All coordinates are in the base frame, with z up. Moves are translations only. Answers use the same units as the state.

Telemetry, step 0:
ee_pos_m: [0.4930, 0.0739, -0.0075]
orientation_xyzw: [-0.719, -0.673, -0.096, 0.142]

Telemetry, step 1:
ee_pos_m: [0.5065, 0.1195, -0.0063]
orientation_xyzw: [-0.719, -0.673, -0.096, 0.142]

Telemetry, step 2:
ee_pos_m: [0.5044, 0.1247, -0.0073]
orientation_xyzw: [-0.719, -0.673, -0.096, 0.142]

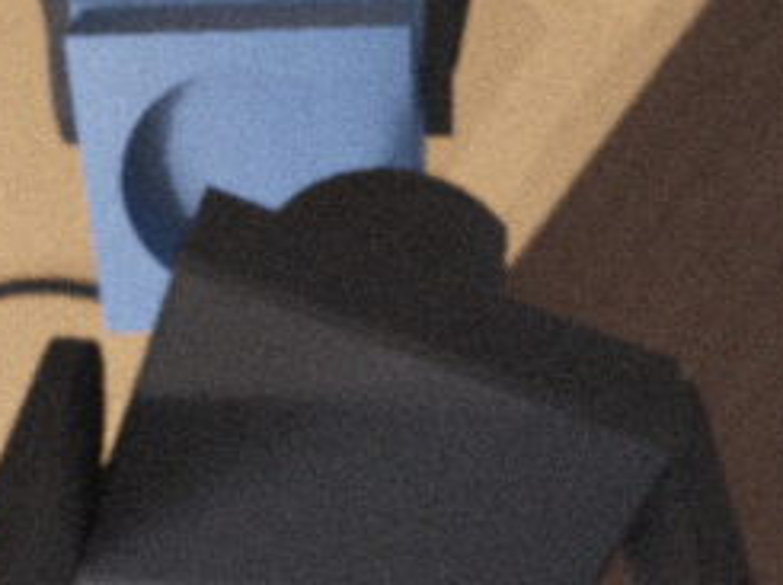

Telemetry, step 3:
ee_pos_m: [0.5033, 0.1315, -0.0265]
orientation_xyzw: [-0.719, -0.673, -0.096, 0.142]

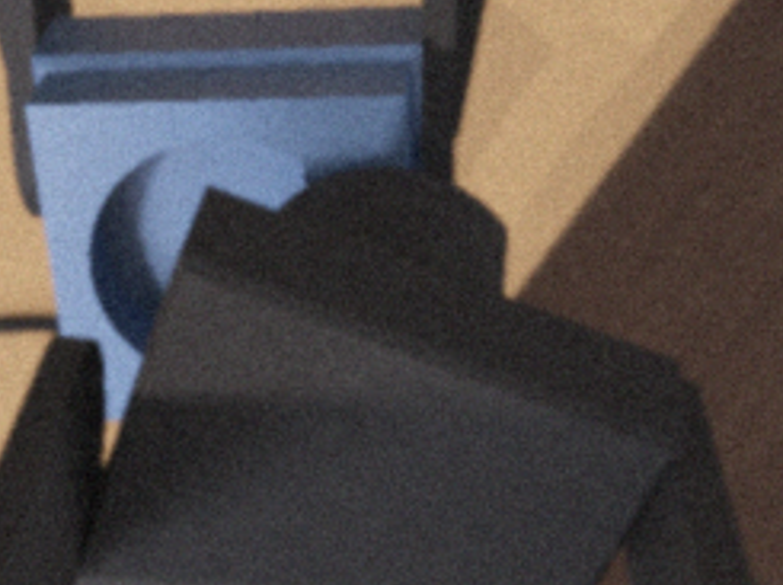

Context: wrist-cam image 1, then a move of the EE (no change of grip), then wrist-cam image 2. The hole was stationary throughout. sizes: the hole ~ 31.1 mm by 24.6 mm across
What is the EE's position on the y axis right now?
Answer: 0.1315
